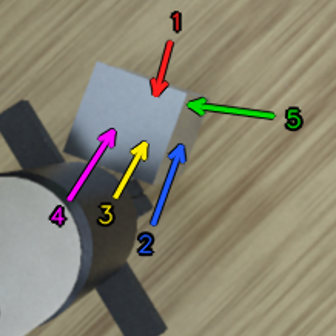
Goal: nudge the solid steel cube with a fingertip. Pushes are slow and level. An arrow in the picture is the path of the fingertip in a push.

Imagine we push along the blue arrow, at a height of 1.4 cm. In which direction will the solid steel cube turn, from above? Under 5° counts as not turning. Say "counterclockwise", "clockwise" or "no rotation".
counterclockwise
